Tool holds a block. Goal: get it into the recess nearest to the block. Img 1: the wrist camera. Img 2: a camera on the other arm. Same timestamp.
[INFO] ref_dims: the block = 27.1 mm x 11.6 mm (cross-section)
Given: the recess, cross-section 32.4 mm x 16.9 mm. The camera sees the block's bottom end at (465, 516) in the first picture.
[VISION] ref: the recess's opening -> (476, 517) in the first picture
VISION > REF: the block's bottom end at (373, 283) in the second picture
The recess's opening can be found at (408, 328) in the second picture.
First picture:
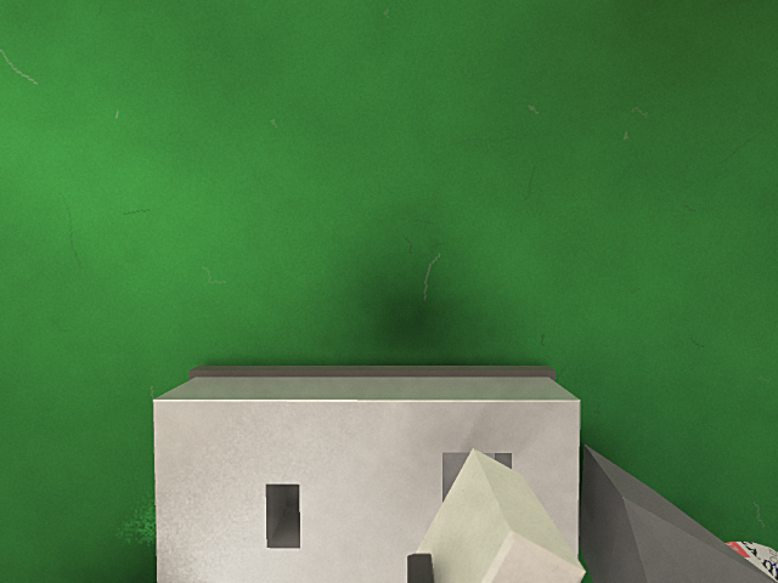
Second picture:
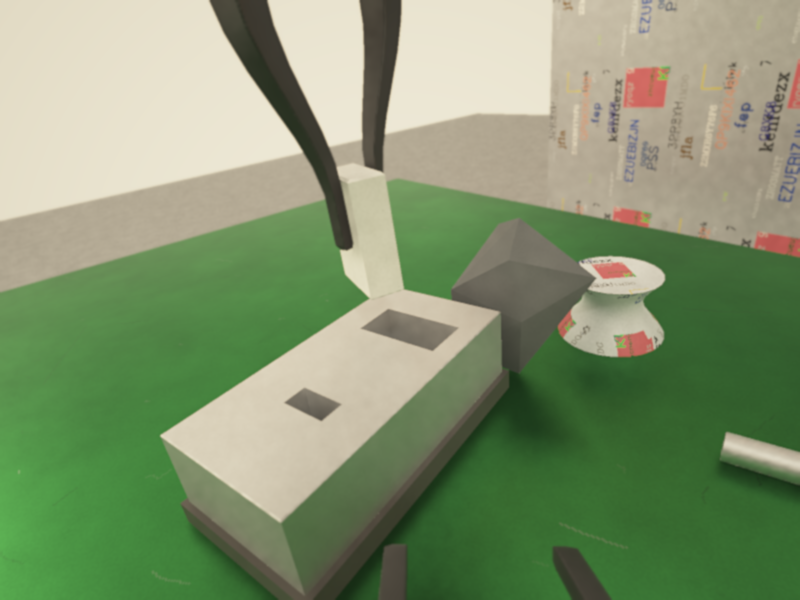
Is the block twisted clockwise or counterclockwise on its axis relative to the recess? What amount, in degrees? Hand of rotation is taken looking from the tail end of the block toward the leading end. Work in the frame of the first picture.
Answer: 29° clockwise

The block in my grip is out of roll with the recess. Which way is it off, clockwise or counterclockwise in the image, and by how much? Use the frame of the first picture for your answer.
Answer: Clockwise, by 29°.

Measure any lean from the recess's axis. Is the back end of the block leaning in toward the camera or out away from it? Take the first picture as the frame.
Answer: toward

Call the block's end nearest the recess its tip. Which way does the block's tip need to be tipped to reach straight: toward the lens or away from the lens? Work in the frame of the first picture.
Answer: Toward the lens, by 3°.

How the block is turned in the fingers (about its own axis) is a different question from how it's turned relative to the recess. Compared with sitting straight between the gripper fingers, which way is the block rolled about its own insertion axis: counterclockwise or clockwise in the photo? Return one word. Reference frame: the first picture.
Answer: clockwise

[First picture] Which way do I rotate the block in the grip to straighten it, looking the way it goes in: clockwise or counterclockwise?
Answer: counterclockwise

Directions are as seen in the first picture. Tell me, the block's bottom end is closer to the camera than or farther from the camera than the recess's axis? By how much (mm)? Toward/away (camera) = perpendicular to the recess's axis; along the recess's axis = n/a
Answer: 10 mm closer

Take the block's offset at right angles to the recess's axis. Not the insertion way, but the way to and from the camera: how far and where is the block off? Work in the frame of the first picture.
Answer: 10 mm too close to the camera
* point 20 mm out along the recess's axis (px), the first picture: (491, 563)
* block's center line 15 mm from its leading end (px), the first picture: (475, 552)
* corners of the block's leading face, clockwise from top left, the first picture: (474, 452), (515, 475), (457, 581), (415, 558)
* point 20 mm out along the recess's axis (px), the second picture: (402, 278)
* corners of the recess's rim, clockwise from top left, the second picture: (359, 328), (388, 308), (459, 327), (432, 351)
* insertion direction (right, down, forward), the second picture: [0.11, 0.88, 0.45]
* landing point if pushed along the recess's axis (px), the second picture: (380, 328)
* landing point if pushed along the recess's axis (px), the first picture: (456, 480)

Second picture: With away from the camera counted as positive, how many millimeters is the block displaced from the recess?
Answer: 2 mm

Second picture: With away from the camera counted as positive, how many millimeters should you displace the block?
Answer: -2 mm

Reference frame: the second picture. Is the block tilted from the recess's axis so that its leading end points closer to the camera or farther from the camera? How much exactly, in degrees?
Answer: 2° closer

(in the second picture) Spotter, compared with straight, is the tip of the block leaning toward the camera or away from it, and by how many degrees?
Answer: Toward the camera, 2°
